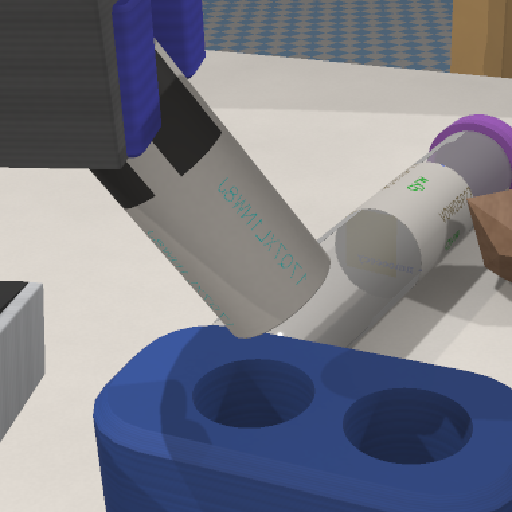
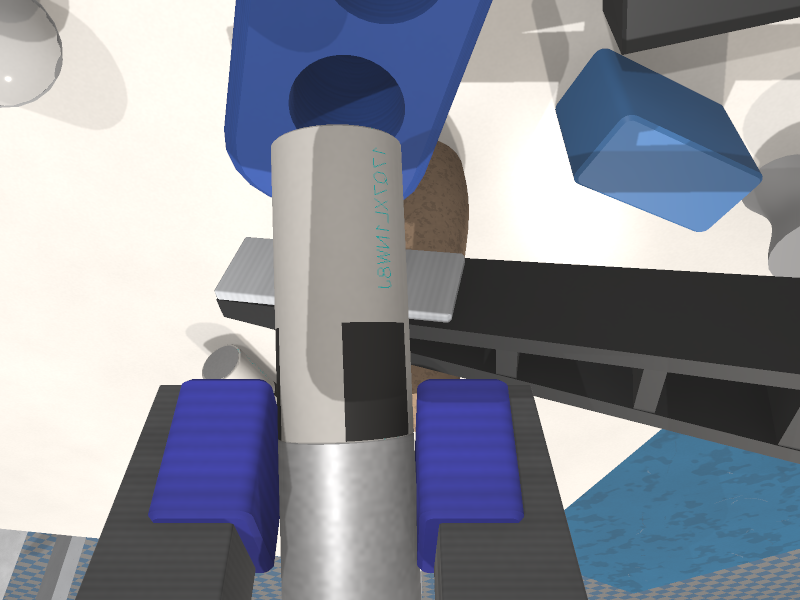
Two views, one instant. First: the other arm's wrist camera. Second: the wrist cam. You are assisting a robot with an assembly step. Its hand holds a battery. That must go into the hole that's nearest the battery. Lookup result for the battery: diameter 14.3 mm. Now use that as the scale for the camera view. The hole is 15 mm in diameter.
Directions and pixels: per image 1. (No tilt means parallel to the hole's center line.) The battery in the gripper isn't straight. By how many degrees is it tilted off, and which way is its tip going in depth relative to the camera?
3°, tip toward the camera

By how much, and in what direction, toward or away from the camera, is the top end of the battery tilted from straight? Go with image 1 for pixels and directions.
3° away from the camera

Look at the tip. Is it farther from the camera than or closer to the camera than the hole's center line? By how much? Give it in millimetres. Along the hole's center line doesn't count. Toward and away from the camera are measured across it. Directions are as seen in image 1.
Closer, 0.4 mm
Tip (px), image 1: [282, 296]
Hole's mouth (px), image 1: [253, 391]
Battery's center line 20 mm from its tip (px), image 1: [172, 165]
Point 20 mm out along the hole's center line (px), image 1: [245, 244]
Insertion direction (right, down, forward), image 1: [0.03, 0.89, 0.46]
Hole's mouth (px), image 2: [347, 109]
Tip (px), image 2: [336, 146]
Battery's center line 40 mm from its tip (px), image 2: [349, 517]
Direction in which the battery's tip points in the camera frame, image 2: [-0.04, -0.99, 0.10]
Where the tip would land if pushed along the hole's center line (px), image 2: [343, 81]
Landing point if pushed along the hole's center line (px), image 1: [286, 392]
